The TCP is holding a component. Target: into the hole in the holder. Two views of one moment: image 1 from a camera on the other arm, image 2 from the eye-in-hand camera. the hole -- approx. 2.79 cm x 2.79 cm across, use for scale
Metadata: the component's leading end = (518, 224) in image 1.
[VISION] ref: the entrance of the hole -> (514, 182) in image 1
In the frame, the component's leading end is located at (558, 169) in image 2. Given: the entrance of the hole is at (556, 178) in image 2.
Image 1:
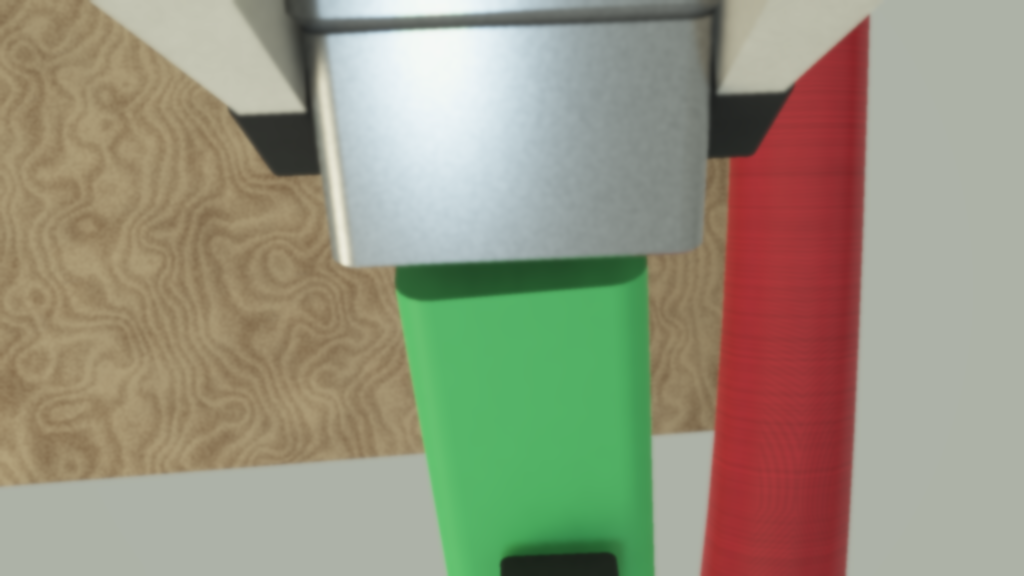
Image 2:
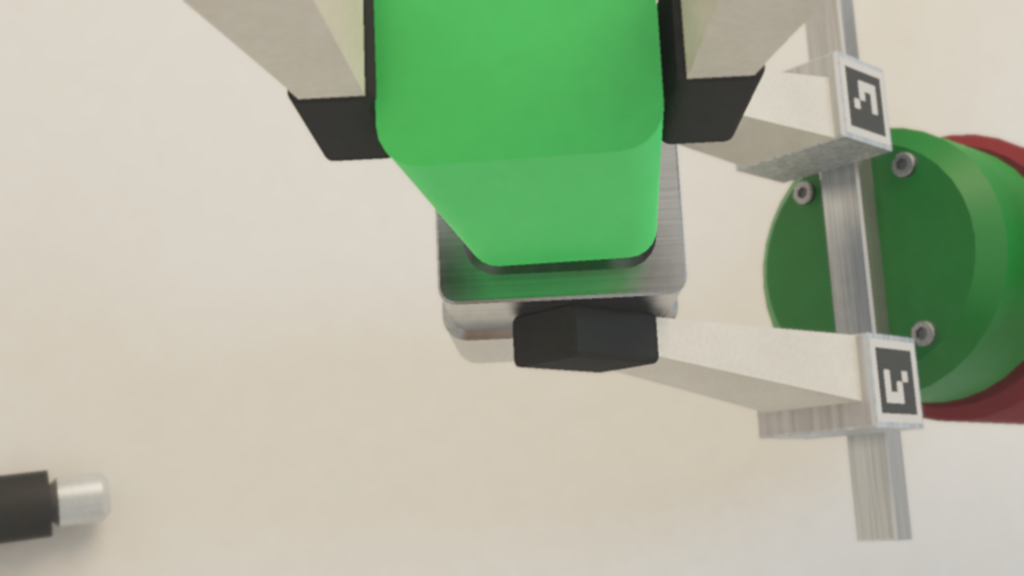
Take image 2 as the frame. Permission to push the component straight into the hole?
No. Swing the component's back end 5 degrees to the right and 3 degrees further from the camera, pivoting on its leading end. Then slide it straight in.

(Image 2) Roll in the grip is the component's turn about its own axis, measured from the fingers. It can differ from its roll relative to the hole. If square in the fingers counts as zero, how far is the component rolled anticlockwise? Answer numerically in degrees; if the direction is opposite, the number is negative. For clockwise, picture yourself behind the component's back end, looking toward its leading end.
0
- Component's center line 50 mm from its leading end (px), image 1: (549, 533)
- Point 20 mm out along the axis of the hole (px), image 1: (520, 336)
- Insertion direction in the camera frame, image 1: [-0.04, -0.86, -0.51]
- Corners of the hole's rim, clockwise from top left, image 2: (458, 93), (645, 83), (658, 266), (464, 276)
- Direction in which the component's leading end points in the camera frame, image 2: [0.11, 0.14, 0.98]
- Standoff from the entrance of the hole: 5.0 mm
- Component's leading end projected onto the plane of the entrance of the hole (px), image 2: (558, 179)
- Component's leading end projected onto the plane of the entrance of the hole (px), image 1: (516, 182)

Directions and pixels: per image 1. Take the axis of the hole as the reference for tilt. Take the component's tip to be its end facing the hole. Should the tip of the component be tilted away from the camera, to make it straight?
Yes

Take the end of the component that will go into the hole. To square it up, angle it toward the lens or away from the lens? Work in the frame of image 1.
Away from the lens
